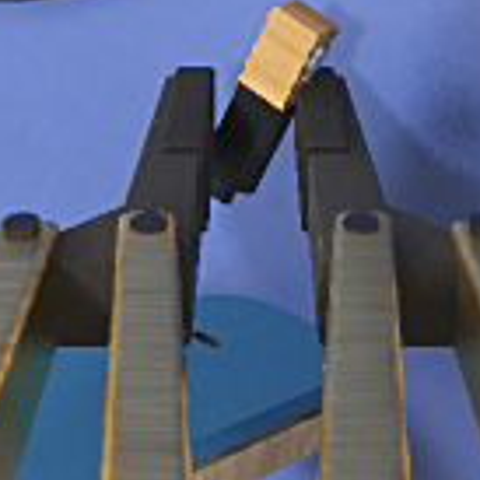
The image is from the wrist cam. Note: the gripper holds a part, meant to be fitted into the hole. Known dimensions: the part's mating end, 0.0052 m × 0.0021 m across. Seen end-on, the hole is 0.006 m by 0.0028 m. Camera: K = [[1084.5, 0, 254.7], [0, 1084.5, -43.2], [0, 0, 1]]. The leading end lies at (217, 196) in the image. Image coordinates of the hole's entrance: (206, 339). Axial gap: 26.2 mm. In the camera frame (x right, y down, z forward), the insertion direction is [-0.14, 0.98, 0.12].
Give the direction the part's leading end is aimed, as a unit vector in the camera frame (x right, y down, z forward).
[-0.40, 0.85, 0.35]

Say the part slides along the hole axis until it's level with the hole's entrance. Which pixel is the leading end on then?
(197, 341)

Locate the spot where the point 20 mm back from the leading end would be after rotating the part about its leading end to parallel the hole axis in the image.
(233, 82)

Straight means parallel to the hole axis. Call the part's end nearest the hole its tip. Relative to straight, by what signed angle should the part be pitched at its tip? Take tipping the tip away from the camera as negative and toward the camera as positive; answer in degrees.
+14.5°

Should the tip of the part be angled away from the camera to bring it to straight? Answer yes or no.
no

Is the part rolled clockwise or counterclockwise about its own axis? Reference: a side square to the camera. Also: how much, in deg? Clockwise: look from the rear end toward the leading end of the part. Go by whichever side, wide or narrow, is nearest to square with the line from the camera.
Unclear from this view: probably between 32.0 degrees clockwise and 21.0 degrees counterclockwise. A closer look or another angle would help.

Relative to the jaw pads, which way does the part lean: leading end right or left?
Left

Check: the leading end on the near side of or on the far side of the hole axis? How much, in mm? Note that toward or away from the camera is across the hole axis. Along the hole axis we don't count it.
1 mm to the near side

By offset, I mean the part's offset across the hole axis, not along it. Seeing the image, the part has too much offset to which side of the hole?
The left

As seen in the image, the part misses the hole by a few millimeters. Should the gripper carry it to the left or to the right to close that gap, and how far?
To the right, 1 mm

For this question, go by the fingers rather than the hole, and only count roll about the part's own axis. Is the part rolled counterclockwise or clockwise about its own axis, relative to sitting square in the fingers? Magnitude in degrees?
Can't tell exactly from this view: somewhere between 61.0 degrees clockwise and 8.0 degrees clockwise. I'd look again from closer, or from another side.

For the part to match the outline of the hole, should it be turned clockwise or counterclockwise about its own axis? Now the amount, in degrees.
Can't tell exactly from this view: probably between 40.0 degrees clockwise and 13.0 degrees counterclockwise. A closer look or another angle would help.

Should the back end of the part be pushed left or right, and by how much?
Left, 15.9°

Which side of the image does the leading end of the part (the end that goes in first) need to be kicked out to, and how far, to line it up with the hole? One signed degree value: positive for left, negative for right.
-15.9°
